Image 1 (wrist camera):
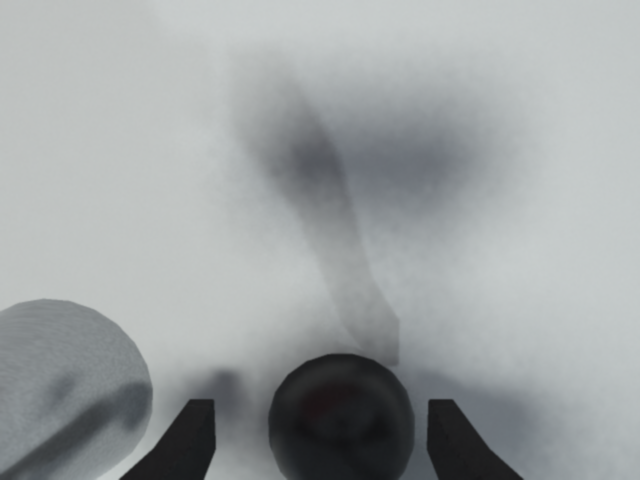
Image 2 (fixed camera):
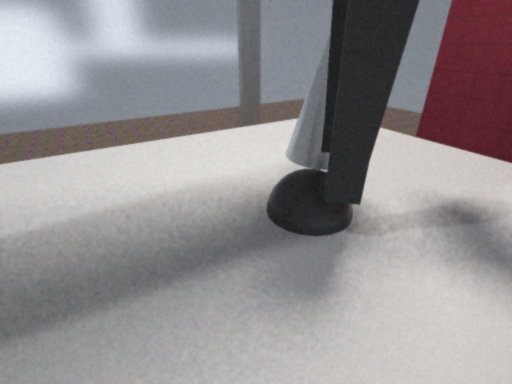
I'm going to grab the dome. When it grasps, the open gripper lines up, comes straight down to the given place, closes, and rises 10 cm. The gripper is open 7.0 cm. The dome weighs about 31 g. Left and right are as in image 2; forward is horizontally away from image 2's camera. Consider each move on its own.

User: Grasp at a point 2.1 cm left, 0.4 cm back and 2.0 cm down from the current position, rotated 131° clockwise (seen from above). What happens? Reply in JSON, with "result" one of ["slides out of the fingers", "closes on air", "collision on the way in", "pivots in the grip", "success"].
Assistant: {"result": "success"}

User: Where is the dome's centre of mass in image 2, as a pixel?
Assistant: (309, 196)

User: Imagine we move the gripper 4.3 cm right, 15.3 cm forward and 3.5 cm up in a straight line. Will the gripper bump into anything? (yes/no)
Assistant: yes

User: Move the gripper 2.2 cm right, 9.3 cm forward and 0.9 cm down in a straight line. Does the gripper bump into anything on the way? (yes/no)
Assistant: yes

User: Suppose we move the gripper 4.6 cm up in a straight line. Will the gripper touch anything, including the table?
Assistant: No

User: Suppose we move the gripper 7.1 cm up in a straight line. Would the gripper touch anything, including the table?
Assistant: No.

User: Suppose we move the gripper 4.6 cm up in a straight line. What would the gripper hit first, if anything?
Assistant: Nothing
